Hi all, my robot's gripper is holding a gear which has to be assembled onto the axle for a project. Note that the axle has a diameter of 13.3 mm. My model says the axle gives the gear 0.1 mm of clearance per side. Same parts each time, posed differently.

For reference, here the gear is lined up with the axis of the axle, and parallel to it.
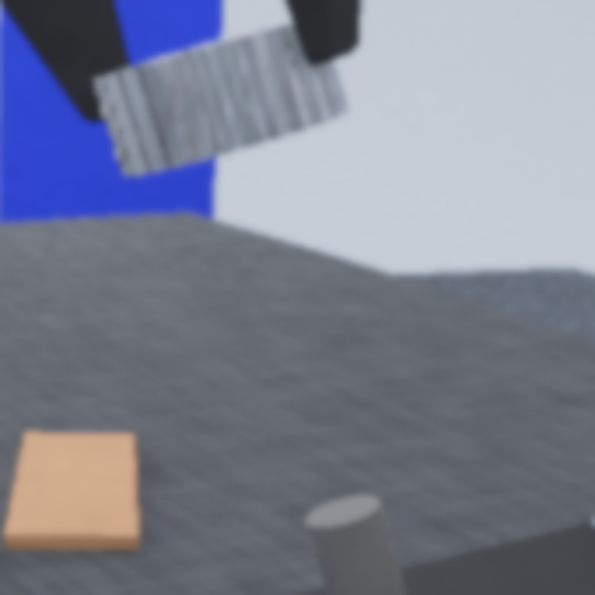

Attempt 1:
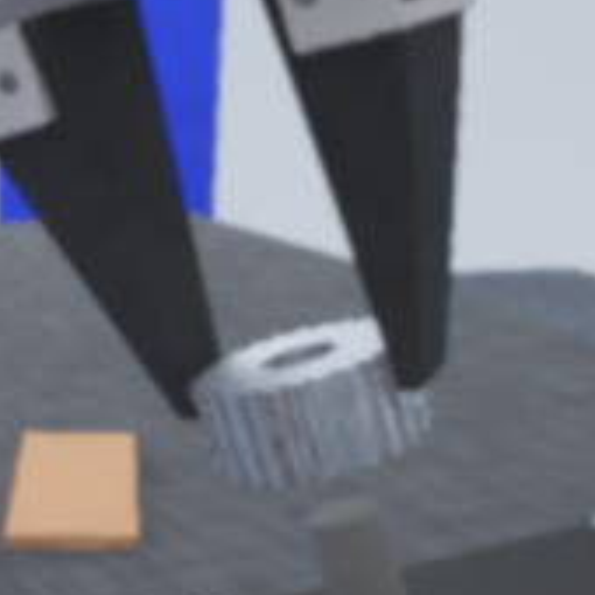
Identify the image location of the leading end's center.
(324, 446)
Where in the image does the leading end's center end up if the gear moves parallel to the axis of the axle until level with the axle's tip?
(342, 511)

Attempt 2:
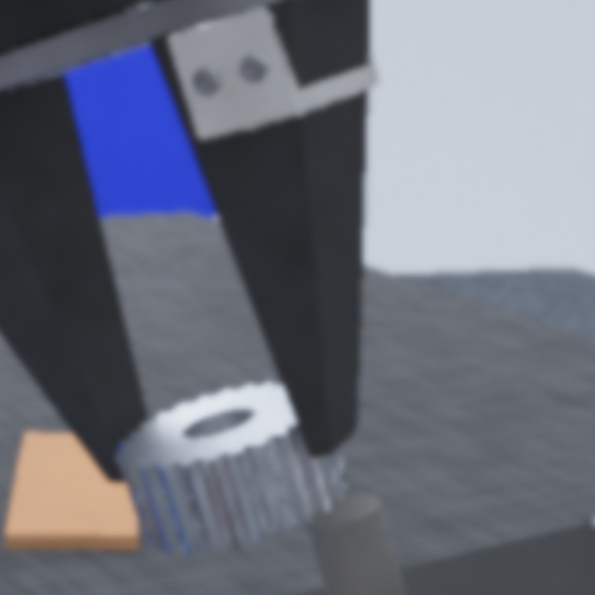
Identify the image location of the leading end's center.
(244, 507)
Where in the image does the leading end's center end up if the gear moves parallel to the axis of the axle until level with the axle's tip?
(248, 519)

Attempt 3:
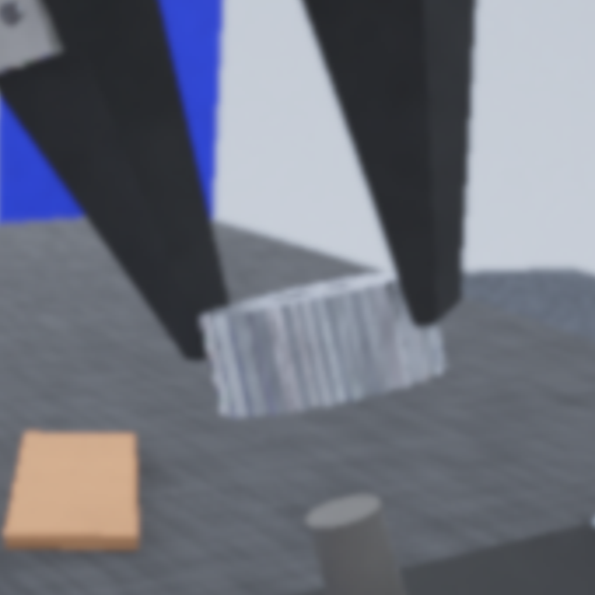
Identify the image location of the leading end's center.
(333, 389)
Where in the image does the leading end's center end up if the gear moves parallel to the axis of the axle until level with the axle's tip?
(368, 513)

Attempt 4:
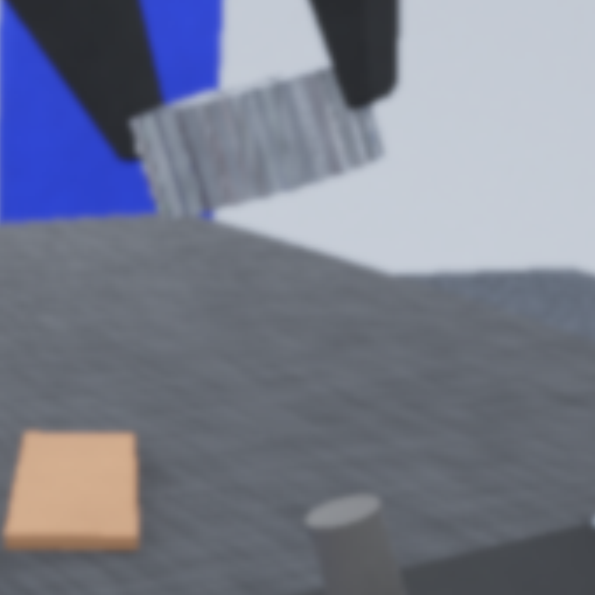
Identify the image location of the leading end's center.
(271, 183)
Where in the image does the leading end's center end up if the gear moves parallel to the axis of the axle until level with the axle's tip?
(364, 509)

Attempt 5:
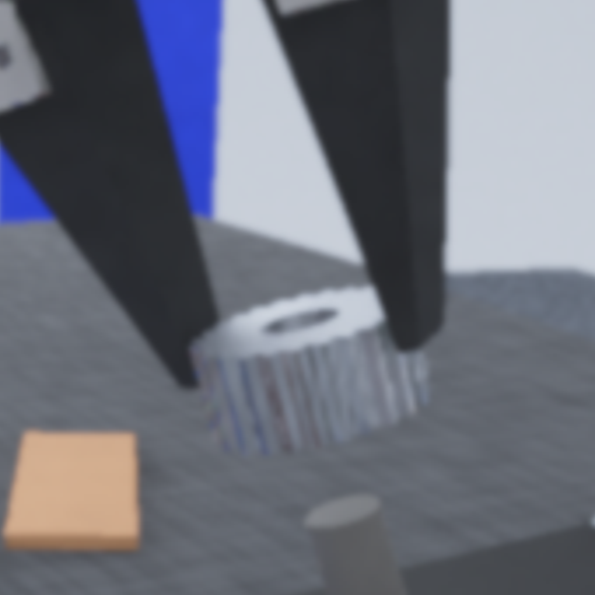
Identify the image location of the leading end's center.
(322, 412)
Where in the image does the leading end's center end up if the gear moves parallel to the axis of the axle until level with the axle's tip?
(348, 505)

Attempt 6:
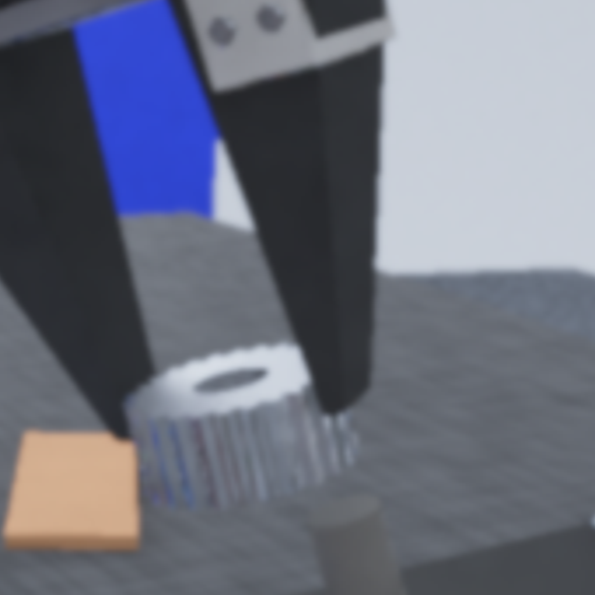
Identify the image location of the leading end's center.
(251, 468)
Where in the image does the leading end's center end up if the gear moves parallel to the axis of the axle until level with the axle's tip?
(266, 518)

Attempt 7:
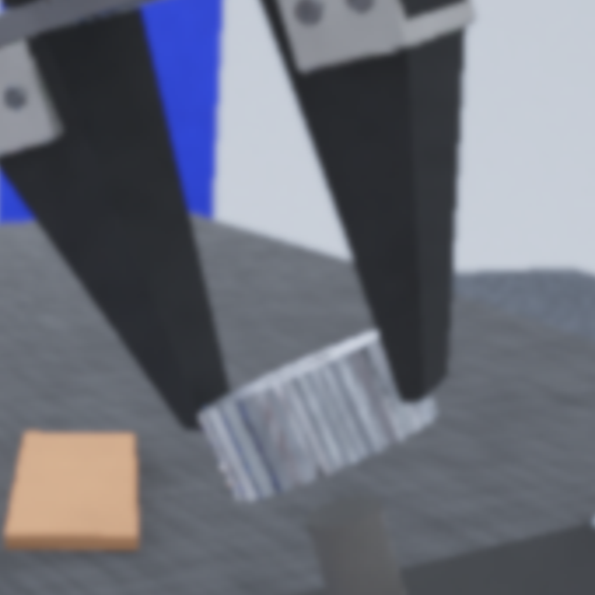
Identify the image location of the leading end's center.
(336, 455)
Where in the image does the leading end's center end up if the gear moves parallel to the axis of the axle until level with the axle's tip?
(351, 506)
